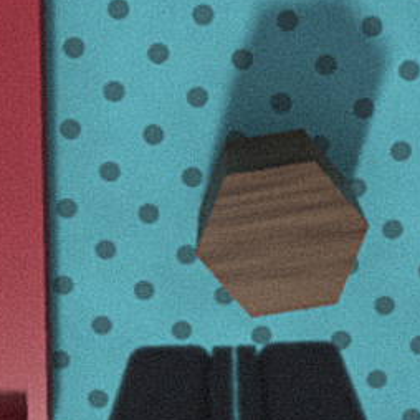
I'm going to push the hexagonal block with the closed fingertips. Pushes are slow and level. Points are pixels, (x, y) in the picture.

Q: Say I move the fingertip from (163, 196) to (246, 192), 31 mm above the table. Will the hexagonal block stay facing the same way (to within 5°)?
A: No
